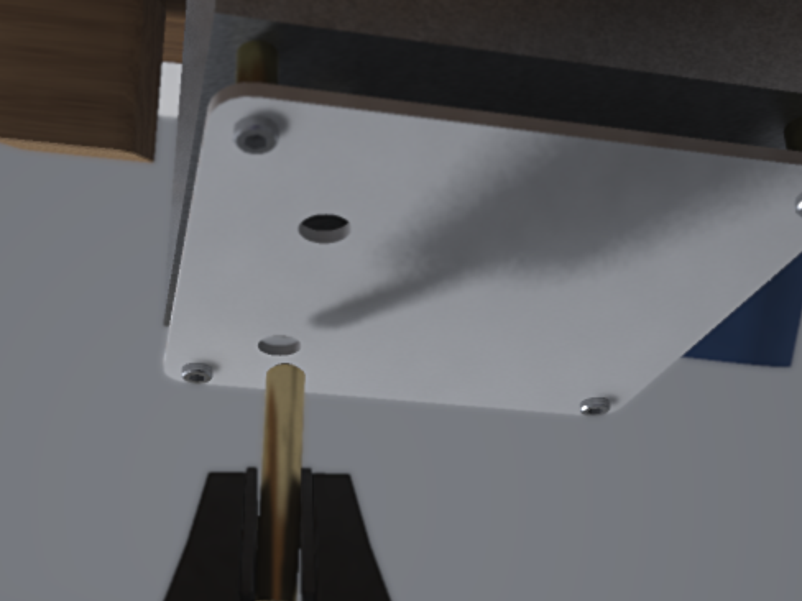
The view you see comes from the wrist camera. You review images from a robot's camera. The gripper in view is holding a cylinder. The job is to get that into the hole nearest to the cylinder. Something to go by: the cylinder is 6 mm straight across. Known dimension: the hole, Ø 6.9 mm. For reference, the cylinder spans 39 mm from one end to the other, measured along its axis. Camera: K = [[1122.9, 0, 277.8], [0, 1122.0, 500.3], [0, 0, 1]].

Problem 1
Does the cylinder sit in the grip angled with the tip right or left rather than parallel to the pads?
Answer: Right

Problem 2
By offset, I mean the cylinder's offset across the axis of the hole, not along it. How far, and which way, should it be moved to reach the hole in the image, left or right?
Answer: 1 mm left

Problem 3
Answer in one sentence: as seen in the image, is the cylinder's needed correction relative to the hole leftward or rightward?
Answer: Its needed correction is leftward.

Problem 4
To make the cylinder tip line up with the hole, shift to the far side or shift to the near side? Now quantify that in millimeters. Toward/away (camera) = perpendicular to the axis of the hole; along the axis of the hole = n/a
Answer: 4 mm to the far side

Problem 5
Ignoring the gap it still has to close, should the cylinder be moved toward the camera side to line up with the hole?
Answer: No

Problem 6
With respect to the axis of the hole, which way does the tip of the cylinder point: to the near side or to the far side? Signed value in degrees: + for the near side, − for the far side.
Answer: -7

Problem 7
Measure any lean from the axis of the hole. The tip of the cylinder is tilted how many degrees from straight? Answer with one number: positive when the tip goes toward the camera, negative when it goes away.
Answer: -7°

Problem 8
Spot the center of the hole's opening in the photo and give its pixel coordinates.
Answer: [279, 346]

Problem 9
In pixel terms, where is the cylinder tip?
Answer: [285, 370]

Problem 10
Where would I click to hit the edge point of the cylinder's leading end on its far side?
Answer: [285, 377]

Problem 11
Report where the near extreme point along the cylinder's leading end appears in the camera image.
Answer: [286, 362]

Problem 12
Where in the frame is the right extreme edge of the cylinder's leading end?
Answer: [299, 370]

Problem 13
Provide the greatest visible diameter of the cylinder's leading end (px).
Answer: 27

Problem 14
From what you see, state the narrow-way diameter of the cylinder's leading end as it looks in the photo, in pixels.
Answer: 14

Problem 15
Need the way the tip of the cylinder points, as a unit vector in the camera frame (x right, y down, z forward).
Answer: [0.04, -0.90, 0.44]

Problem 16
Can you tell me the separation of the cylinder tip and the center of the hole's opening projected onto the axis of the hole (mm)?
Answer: 6

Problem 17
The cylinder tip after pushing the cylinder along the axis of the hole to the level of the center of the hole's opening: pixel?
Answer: [286, 335]
